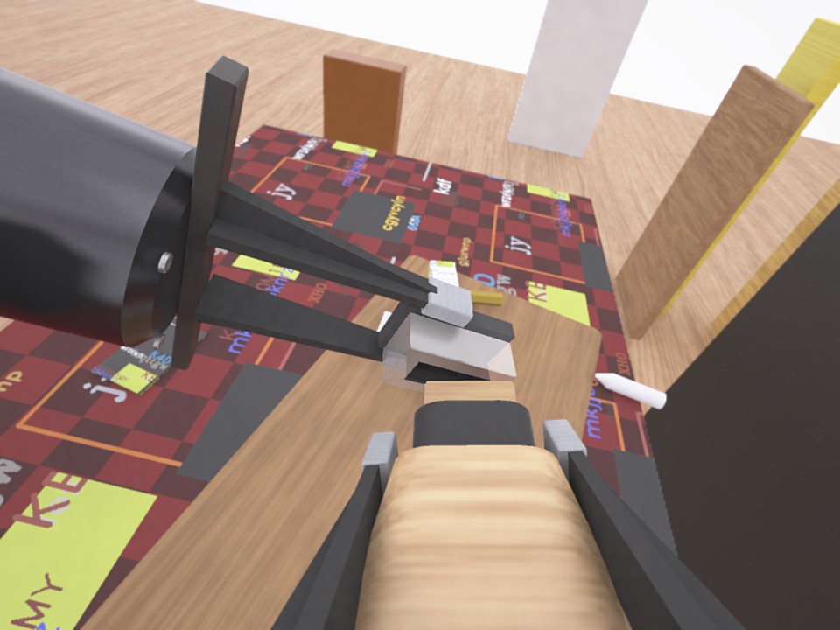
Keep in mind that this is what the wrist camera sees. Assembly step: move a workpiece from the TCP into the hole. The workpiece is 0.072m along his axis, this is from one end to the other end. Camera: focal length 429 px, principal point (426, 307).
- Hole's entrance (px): (448, 380)
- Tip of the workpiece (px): (468, 389)
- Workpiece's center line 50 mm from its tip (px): (480, 589)
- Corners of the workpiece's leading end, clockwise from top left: (427, 381), (511, 380), (508, 397), (428, 397)
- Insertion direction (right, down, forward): [-0.03, -0.75, 0.66]
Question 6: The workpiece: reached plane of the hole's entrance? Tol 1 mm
No
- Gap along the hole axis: 11.0 mm
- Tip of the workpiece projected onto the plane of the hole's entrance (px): (465, 358)
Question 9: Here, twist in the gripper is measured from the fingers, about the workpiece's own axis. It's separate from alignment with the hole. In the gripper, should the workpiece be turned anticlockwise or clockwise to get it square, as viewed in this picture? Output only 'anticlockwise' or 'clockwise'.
anticlockwise
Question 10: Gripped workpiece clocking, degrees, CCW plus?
-4°
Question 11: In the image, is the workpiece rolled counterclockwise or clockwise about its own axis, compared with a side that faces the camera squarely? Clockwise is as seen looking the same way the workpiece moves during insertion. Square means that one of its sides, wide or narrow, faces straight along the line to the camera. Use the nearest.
Clockwise
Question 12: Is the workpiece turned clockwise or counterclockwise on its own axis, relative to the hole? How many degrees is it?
Counterclockwise, 29°
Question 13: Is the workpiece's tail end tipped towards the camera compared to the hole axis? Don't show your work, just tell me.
Yes
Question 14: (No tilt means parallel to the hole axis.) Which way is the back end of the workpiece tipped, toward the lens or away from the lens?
Toward the lens
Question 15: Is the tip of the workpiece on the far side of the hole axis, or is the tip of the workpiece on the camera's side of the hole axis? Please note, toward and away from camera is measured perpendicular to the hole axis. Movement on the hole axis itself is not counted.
Camera's side
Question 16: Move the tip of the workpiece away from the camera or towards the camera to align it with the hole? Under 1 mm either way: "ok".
Away
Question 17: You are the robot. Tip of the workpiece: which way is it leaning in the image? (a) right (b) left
a
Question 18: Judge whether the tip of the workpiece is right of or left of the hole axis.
Right
